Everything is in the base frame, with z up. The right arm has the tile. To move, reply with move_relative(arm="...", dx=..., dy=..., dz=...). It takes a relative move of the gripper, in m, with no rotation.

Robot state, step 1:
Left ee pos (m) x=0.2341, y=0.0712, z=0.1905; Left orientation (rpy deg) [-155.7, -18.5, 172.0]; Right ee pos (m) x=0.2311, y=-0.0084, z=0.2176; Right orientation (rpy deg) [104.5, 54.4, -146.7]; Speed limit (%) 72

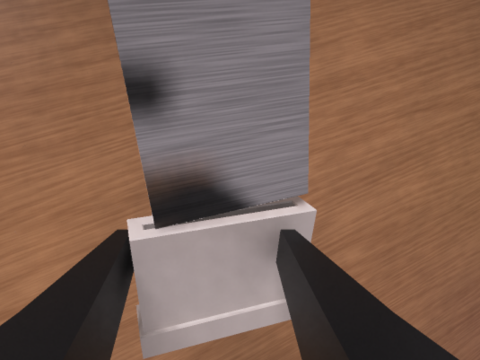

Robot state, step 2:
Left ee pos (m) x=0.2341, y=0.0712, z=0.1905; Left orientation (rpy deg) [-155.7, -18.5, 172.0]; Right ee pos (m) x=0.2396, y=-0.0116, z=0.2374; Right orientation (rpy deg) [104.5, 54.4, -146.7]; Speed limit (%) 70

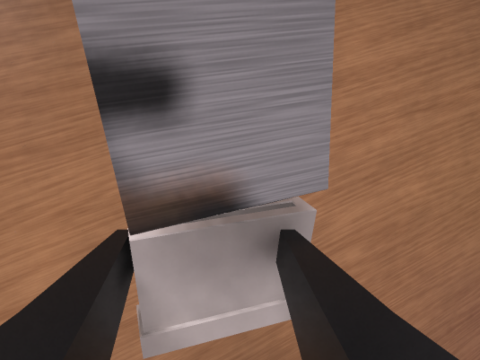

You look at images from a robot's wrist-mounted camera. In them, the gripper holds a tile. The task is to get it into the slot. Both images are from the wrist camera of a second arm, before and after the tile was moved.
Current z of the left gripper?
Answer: 0.1905 m

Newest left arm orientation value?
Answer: [-155.7, -18.5, 172.0]

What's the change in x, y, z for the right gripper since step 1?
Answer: x=0.0085, y=-0.0032, z=0.0198
